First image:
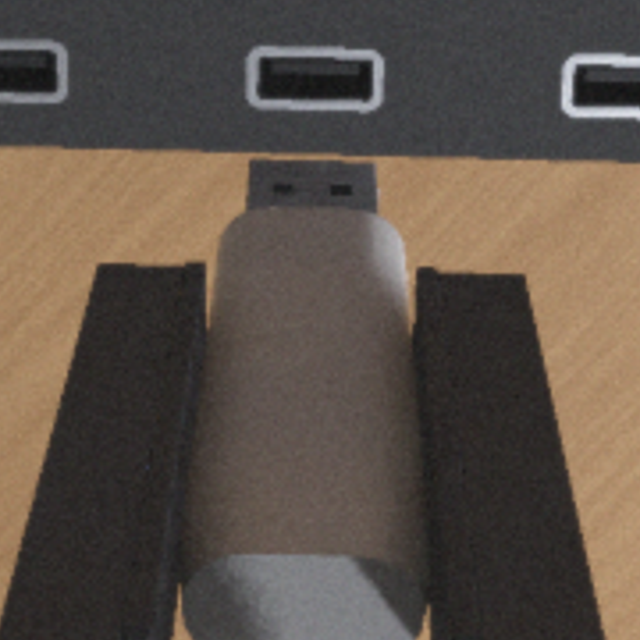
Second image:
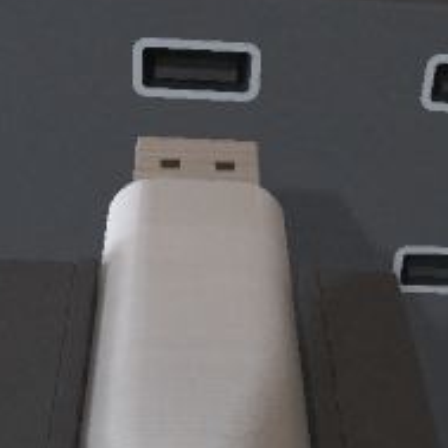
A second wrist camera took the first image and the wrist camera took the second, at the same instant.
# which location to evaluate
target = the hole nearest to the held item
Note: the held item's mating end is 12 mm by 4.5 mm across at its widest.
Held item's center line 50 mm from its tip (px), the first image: (303, 591)
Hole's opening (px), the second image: (196, 69)
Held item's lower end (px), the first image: (312, 180)
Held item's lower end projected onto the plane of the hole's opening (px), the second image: (196, 69)
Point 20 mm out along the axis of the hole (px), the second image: (196, 149)
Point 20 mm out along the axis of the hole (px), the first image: (312, 171)
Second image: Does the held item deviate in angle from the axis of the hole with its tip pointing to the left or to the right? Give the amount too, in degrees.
0°
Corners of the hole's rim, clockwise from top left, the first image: (257, 55), (373, 58), (372, 102), (256, 99)
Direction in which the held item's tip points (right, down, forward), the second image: [-0.07, -0.58, 0.81]
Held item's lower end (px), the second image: (196, 157)
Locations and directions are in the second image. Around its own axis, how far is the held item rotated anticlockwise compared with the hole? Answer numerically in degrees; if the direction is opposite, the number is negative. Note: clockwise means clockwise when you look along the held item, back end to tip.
0
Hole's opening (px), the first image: (315, 79)
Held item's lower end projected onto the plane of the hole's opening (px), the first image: (315, 79)
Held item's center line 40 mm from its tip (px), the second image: (195, 415)
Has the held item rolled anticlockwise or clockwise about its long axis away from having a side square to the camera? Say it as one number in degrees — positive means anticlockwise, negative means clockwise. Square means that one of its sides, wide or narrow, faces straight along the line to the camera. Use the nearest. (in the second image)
-2
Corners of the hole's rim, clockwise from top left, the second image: (142, 46), (252, 52), (249, 93), (141, 87)
